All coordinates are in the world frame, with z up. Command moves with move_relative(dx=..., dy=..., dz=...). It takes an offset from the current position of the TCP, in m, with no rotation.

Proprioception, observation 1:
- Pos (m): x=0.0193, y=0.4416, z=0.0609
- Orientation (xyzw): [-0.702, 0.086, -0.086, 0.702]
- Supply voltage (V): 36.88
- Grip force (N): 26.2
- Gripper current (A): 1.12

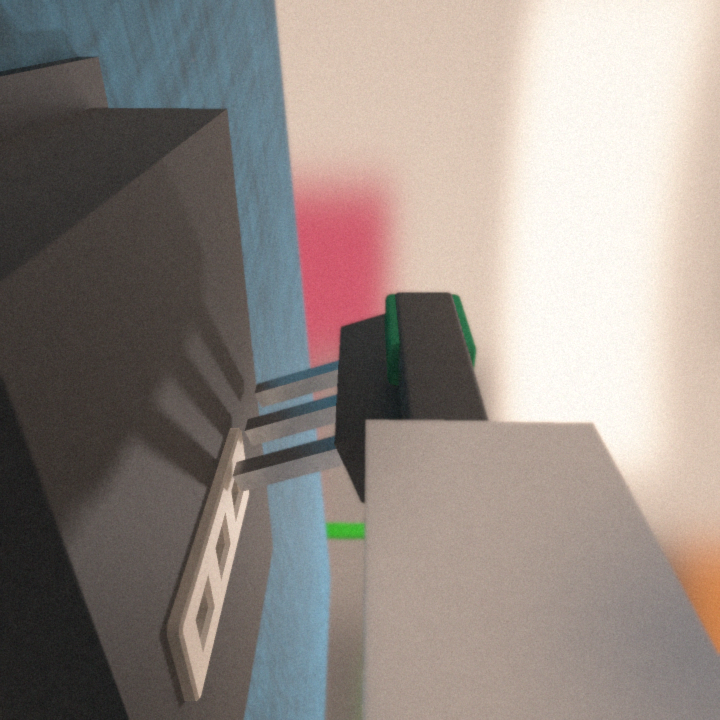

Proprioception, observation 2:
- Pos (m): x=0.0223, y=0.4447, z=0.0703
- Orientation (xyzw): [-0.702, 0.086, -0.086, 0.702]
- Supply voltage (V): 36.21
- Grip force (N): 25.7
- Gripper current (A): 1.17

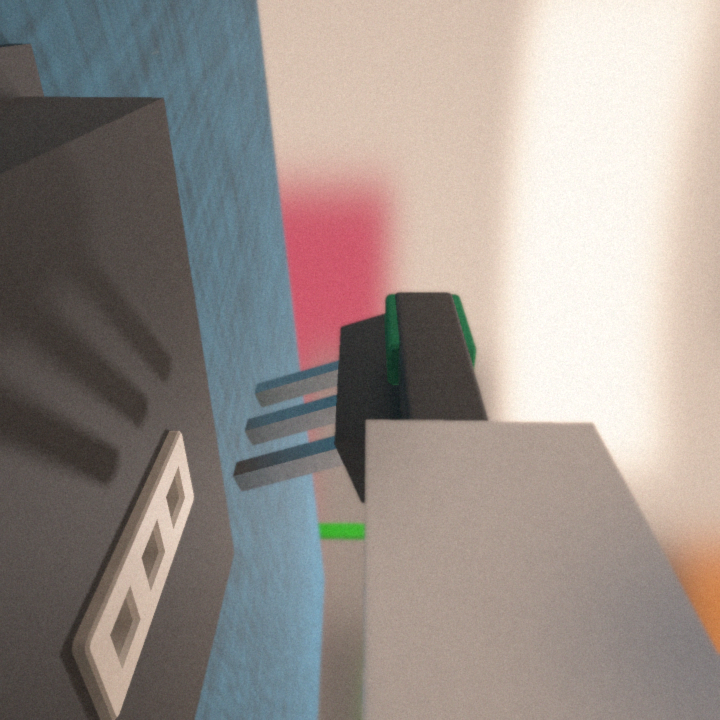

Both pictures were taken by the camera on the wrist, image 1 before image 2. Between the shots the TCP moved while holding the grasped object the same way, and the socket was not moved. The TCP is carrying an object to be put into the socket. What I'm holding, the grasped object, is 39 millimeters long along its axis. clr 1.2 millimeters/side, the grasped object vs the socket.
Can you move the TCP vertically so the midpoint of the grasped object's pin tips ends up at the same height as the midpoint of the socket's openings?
move_relative(dx=0.0000, dy=0.0000, dz=-0.0104)

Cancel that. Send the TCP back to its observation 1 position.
move_relative(dx=-0.0030, dy=-0.0031, dz=-0.0094)
